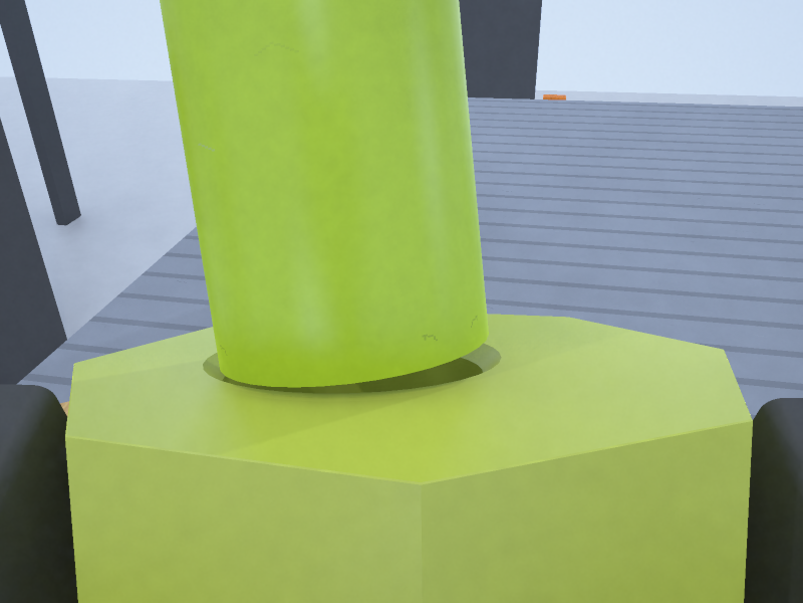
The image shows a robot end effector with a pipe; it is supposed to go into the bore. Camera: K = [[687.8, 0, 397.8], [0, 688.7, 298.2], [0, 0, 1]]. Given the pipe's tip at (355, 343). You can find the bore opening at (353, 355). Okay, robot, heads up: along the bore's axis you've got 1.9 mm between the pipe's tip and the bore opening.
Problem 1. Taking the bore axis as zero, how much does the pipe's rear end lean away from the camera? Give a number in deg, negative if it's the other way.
-3
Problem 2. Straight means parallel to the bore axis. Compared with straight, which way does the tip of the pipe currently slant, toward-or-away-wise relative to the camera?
Away from the camera
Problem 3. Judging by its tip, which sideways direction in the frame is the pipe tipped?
Right
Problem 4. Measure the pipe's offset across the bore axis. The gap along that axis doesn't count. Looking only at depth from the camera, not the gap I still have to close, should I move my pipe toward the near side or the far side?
Toward the far side.
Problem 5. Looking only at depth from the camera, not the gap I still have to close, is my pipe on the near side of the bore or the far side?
It's on the near side.
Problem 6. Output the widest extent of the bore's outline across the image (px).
261 px
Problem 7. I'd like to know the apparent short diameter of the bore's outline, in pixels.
54 px
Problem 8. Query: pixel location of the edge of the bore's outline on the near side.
(354, 387)
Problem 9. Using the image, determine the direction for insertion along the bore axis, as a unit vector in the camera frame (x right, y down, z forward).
[0.02, 0.99, 0.13]
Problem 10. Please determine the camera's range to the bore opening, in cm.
6.8 cm
